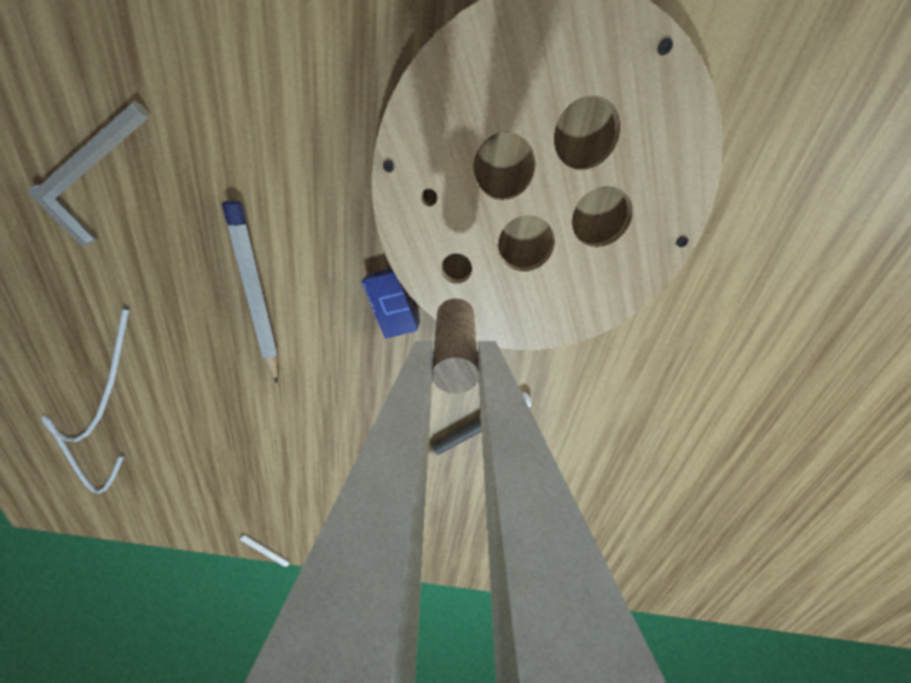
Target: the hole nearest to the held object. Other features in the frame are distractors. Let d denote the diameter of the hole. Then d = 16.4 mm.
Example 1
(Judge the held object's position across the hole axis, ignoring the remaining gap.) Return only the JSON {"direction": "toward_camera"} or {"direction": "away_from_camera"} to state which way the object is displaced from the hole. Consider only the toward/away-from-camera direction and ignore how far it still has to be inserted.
{"direction": "away_from_camera"}
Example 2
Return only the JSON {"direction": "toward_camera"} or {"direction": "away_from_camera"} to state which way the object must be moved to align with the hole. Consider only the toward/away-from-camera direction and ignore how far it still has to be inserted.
{"direction": "toward_camera"}
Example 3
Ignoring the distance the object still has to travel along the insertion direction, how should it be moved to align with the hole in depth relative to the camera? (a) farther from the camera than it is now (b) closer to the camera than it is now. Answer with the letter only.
b
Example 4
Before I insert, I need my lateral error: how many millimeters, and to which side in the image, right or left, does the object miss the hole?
2.4 mm, right
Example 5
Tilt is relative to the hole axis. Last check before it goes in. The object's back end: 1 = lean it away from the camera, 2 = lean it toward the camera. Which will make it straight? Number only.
2
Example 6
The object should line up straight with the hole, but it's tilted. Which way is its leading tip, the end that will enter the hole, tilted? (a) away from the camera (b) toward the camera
b
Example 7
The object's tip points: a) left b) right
a
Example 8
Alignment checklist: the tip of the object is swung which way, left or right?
left
